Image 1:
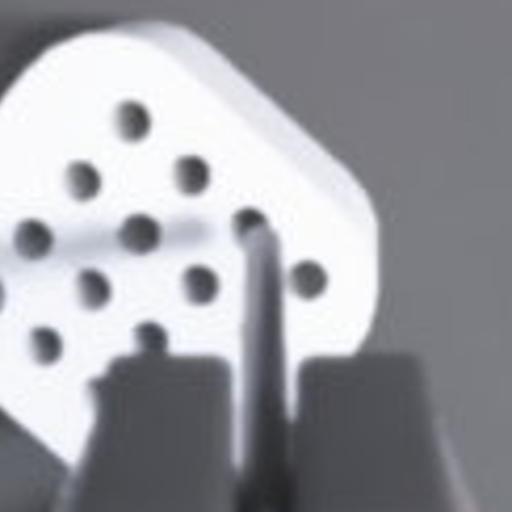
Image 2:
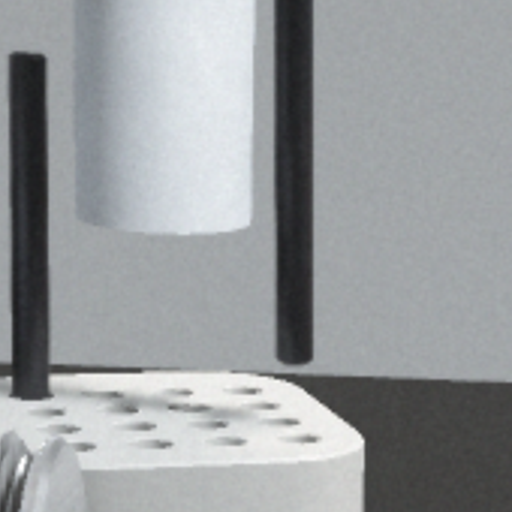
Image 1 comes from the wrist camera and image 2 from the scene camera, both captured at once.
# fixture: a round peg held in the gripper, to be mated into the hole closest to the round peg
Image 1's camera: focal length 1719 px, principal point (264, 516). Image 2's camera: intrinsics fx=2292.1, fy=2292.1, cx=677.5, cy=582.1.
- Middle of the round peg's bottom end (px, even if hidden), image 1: (264, 242)
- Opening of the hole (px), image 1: (248, 228)
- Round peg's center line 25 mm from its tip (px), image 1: (264, 328)
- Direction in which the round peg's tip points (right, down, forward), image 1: [0.00, -0.46, 0.89]
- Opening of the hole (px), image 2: (278, 421)
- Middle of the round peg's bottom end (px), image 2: (294, 361)
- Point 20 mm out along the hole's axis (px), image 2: (281, 251)
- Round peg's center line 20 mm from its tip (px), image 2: (294, 194)
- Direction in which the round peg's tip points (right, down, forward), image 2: [-0.07, 0.90, 0.44]
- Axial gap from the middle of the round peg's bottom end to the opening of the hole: 7.5 mm
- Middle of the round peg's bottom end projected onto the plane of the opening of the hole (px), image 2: (293, 424)
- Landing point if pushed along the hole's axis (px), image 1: (269, 231)

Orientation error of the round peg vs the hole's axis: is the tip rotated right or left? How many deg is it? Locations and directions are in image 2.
1° right

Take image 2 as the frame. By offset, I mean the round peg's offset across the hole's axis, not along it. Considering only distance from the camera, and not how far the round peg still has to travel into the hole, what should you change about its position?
Move it farther from the camera

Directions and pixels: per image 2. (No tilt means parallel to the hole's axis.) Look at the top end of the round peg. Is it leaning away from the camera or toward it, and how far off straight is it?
Toward the camera, 9 degrees

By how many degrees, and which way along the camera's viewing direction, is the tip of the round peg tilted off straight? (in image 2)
9° away from the camera

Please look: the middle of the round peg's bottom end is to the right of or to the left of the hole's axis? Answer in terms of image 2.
Right
